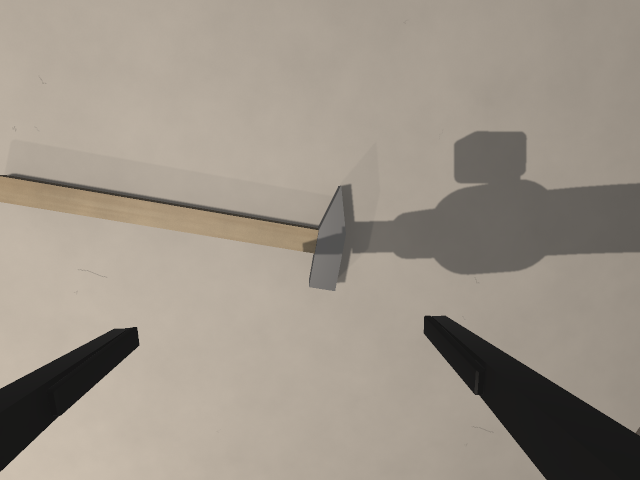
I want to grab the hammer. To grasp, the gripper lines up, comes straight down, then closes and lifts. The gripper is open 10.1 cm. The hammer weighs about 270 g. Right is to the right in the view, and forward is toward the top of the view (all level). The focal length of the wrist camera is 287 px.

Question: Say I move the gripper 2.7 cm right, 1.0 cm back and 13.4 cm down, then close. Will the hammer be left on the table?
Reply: No.
